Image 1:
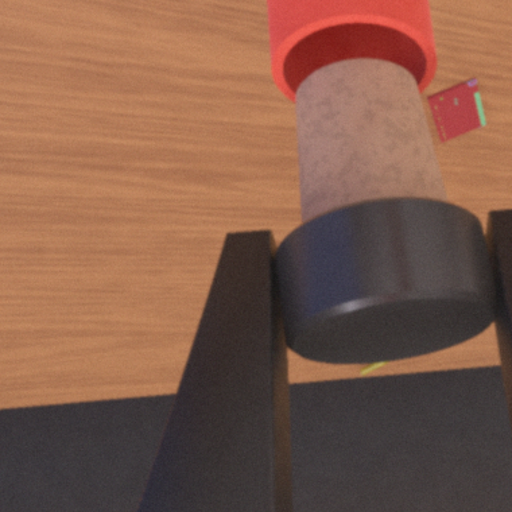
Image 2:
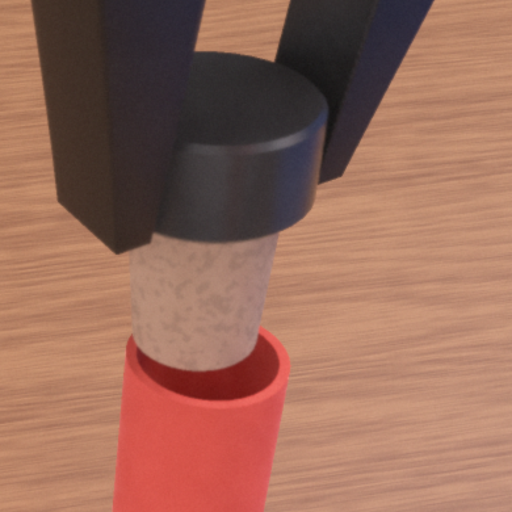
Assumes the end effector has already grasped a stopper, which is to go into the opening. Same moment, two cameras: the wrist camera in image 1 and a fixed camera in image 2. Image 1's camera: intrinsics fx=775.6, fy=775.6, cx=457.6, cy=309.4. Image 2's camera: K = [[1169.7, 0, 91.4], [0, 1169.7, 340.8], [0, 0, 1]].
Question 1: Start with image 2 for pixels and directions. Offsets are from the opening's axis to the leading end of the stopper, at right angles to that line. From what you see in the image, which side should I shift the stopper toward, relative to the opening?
The right

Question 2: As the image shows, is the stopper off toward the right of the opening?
No

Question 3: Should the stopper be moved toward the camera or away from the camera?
toward the camera

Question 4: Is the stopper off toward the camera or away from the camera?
away from the camera

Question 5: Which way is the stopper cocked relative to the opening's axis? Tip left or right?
Right

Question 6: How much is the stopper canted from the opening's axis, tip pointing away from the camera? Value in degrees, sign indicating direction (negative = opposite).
+2

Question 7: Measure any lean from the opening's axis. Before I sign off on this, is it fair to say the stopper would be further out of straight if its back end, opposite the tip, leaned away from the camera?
No
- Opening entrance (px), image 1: [355, 70]
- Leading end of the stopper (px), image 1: [357, 97]
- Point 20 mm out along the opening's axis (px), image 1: [366, 168]
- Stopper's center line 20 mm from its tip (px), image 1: [372, 193]
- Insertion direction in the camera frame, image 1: [-0.13, -0.94, 0.31]
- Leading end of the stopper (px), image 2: [194, 331]
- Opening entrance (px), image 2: [207, 356]
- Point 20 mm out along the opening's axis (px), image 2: [220, 261]
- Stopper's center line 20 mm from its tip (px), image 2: [202, 237]
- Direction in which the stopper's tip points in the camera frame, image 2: [-0.01, 0.80, 0.60]
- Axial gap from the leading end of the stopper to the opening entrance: 2.6 mm
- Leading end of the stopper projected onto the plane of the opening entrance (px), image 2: [192, 343]
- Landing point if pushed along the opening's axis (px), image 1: [355, 85]
